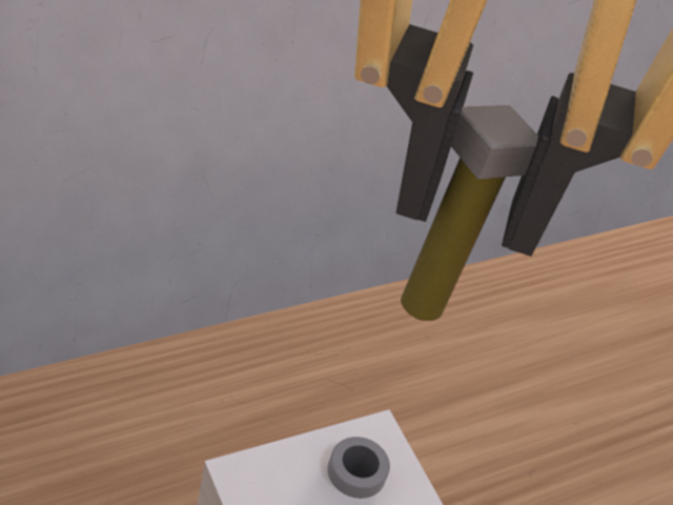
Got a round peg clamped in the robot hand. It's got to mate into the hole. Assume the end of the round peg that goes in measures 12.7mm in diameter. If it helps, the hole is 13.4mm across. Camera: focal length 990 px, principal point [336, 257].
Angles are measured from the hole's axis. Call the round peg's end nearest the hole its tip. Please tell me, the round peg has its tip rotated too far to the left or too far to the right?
Too far to the left.

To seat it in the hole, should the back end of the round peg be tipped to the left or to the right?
left

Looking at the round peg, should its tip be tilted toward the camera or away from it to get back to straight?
away

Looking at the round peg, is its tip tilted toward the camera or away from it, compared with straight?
toward

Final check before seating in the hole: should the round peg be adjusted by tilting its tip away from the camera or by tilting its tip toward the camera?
It should be adjusted by tilting its tip 6° away from the camera.

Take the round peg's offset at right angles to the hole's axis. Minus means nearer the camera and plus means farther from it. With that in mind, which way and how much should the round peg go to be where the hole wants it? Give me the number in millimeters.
+6.3 mm
